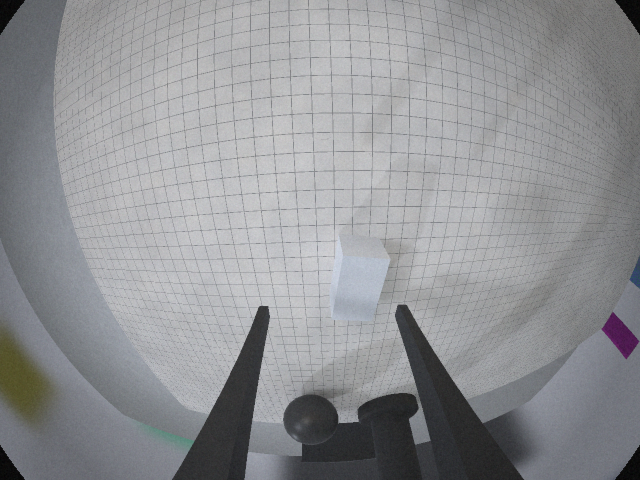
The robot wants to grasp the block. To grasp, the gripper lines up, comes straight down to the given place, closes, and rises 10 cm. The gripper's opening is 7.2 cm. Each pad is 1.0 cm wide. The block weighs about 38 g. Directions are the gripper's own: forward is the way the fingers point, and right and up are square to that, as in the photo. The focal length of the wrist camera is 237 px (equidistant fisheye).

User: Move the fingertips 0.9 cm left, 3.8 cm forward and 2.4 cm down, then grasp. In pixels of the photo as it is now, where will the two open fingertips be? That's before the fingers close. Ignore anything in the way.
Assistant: [269, 300] and [365, 300]

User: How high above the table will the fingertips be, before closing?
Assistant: 1.0 cm

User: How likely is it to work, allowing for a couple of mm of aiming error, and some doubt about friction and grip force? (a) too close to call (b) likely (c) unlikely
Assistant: c
